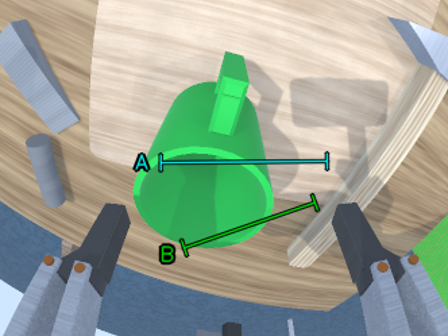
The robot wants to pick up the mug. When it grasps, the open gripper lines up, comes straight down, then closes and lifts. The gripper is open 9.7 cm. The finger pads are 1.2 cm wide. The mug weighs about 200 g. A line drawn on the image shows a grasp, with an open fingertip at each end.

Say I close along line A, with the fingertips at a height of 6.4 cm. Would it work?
No
